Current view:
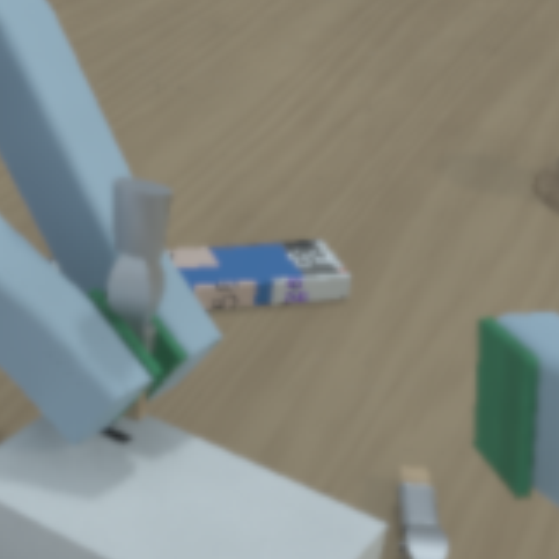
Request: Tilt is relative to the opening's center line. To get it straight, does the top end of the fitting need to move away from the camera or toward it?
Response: Toward
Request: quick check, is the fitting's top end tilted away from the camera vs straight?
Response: yes
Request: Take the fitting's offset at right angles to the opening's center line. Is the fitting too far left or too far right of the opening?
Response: right
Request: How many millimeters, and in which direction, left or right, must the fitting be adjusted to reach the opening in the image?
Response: 2 mm, left
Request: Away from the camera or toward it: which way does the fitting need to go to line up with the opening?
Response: toward
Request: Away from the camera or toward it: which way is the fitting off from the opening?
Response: away
